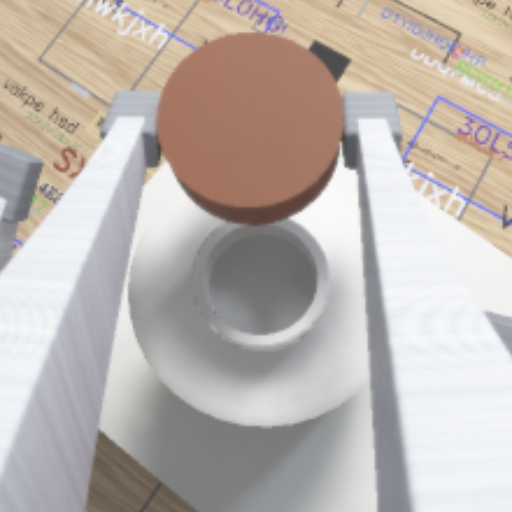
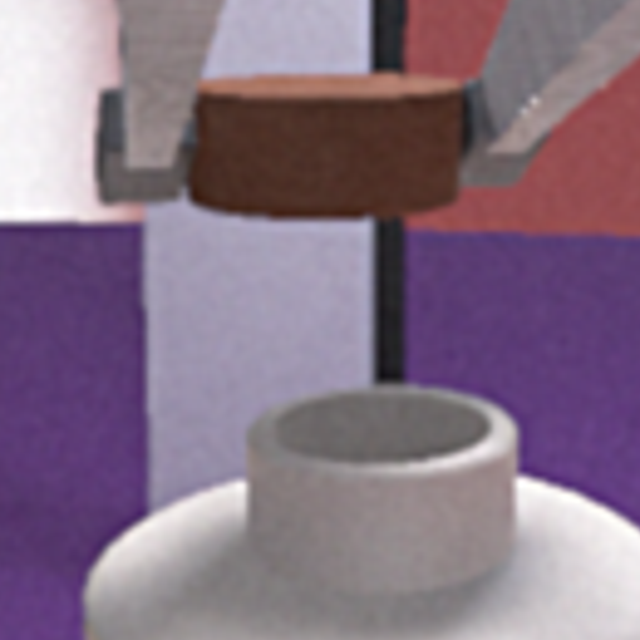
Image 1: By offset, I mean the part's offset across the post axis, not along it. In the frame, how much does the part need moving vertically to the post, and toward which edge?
23.8 mm, toward the bottom edge
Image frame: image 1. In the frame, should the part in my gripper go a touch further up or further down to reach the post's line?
down
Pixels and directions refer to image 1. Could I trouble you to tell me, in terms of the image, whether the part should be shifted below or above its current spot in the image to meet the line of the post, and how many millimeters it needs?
Below, 23.8 mm
